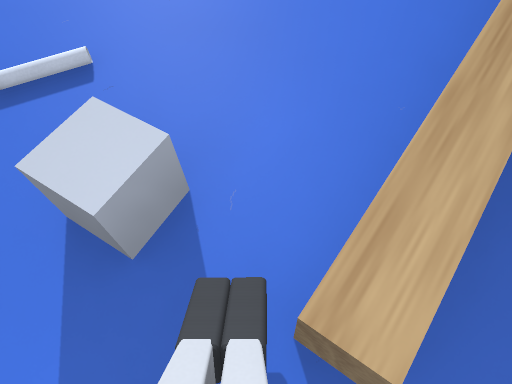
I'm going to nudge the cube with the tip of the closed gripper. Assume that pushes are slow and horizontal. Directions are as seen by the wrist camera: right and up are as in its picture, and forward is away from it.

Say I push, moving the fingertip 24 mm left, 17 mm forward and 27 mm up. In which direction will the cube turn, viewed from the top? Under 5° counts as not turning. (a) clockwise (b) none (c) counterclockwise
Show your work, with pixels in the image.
The push goes from (231, 293) to (150, 184).
In the image, it goes mostly up.
The center of mass is at (112, 179). Projected to the push's height, it's at (116, 184).
The push's line passes right of the center of mass.
Pushing up, right of the center of mass, turns it counterclockwise.
Answer: c

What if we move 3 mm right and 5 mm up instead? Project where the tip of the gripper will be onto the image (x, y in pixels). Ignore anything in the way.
(246, 273)

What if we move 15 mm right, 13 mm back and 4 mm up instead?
(299, 289)
